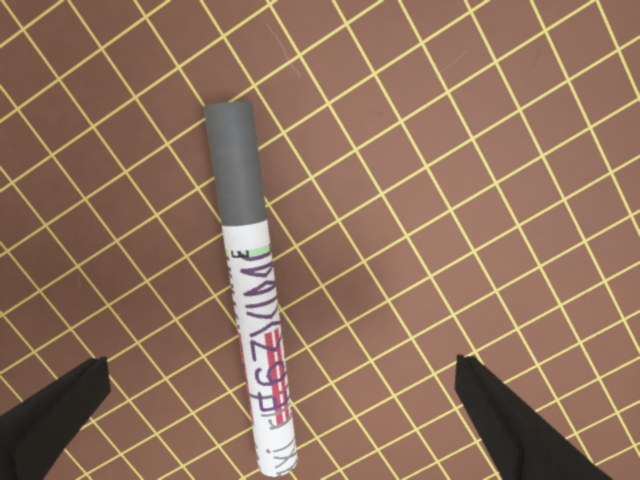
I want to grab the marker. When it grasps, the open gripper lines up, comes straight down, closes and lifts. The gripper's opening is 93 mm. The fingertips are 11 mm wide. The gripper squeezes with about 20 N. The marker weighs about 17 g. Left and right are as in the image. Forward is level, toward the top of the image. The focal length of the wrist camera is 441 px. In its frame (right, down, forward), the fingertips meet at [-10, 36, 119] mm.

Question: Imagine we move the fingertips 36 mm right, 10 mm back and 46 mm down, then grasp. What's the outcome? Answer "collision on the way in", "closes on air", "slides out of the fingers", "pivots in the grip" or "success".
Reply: collision on the way in

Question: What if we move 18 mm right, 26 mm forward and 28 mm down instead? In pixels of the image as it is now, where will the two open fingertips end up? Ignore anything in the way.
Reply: [198, 253] and [491, 252]

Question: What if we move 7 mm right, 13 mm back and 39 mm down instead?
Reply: [183, 348] and [439, 346]

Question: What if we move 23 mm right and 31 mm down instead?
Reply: [219, 325] and [494, 323]

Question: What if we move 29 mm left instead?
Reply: [0, 372] and [346, 370]

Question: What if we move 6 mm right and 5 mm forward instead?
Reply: [130, 355] and [479, 353]

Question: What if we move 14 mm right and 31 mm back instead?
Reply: [172, 472] and [497, 470]

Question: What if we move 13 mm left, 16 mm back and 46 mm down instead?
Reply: [136, 348] and [382, 347]
